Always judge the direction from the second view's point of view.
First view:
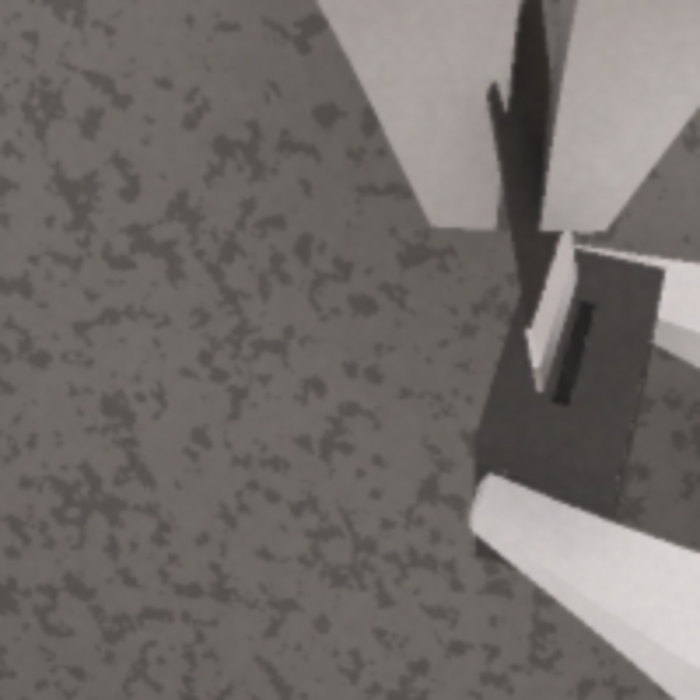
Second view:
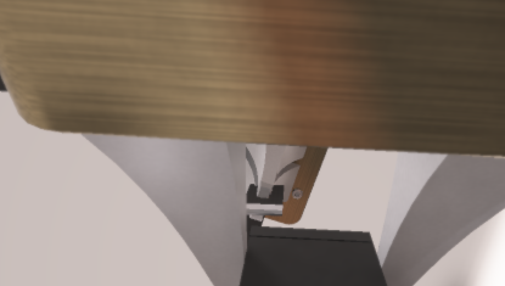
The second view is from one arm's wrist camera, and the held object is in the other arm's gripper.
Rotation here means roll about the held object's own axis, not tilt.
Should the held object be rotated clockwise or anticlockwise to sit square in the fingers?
clockwise
